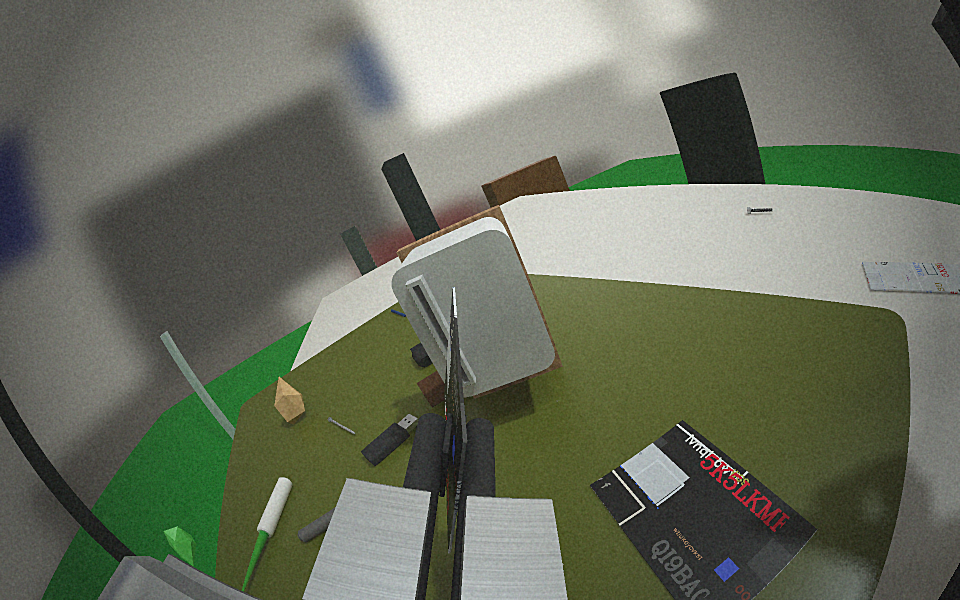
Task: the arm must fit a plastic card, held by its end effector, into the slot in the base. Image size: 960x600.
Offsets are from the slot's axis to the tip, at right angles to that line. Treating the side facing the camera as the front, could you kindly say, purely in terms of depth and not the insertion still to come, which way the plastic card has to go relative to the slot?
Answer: Toward the back

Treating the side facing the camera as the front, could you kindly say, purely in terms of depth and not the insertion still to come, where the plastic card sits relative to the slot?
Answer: In front of it

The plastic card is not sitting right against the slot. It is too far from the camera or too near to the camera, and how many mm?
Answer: Too near to the camera, by 2 mm.

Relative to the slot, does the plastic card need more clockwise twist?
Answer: No.

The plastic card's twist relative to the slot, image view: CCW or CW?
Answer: CW

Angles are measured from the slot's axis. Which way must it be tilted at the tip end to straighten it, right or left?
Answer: right

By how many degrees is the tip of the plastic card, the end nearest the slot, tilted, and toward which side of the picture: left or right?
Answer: 5° to the left

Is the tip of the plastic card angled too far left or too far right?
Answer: Too far left

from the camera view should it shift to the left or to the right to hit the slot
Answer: to the left
